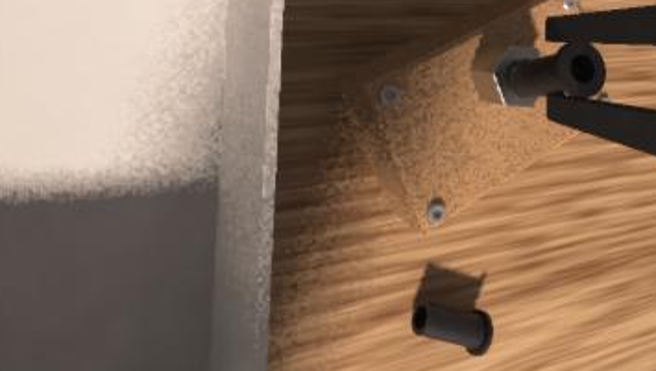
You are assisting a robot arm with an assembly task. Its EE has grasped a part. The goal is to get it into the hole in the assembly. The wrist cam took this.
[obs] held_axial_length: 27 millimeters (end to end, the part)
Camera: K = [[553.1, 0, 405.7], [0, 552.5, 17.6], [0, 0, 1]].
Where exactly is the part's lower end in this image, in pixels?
[524, 80]

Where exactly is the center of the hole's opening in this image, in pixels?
[522, 76]

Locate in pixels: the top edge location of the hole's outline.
[524, 57]

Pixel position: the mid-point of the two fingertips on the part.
[551, 67]

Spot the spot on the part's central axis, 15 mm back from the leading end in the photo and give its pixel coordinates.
[554, 74]

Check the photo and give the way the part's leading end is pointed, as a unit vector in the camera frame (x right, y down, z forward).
[-0.37, 0.22, 0.90]

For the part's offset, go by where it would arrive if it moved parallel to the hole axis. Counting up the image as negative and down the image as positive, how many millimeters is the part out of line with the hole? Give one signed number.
+1.3 mm

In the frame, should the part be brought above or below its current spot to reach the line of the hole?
Above

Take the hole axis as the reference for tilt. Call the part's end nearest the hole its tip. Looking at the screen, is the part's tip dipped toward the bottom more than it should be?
Yes

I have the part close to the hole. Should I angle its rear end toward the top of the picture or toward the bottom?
Bottom

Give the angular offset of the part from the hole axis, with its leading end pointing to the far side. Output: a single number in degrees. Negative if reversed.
+5

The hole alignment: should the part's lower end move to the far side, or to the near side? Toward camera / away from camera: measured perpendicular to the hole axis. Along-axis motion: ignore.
Far side

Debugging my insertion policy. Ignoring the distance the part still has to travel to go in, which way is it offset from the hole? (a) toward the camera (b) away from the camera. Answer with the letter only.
a
